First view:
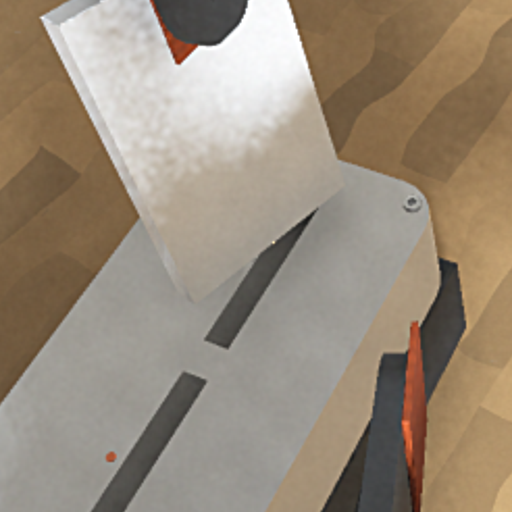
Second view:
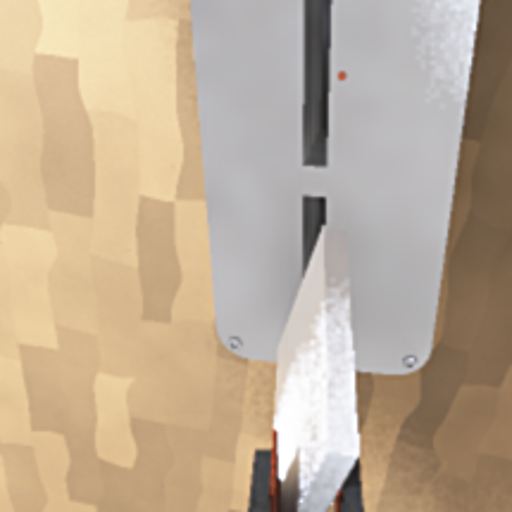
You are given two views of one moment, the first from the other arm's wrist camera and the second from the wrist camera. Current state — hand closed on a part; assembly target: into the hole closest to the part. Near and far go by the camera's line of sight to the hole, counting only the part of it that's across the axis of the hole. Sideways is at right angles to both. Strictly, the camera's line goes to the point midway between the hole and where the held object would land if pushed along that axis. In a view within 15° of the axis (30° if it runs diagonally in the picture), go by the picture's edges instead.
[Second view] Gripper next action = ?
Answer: Swing the part's rear end 11.2 degrees left and 5.4 degrees to the near side, pivoting on its tip. Turn it 16.7 degrees counterclockwise, as seen from its rear end. Move the part 1 mm left and 2 mm to the near side. Then guide it straight in.

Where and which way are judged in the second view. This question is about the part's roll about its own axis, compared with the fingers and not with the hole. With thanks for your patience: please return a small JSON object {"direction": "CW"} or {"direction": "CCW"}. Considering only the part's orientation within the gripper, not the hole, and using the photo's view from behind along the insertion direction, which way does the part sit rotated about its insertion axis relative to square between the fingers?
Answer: {"direction": "CW"}

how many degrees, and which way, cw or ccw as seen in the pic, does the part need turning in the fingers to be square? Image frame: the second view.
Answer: 16.7° ccw

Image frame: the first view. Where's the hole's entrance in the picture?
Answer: (267, 264)

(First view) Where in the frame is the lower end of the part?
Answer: (265, 238)

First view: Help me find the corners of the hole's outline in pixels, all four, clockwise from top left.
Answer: (304, 186), (327, 194), (227, 349), (203, 340)

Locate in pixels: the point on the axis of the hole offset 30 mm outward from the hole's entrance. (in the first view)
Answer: (235, 183)

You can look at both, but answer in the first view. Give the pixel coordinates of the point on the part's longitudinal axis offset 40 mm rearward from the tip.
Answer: (207, 92)

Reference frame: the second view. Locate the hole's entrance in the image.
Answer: (313, 272)

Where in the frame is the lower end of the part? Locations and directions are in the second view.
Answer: (309, 292)

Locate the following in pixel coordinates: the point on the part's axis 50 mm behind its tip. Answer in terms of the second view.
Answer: (308, 441)

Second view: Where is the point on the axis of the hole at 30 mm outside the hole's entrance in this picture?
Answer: (292, 333)

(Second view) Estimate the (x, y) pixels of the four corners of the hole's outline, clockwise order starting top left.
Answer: (302, 195), (326, 197), (322, 339), (301, 337)

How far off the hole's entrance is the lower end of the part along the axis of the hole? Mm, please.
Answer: 7 mm

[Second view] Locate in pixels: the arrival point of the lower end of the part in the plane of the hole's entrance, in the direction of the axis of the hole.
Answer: (313, 279)

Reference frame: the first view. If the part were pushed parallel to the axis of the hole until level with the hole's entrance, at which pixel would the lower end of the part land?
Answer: (272, 255)

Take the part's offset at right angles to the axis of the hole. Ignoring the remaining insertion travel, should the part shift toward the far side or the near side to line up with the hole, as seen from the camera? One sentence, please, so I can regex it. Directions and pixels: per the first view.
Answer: It should shift toward the near side.
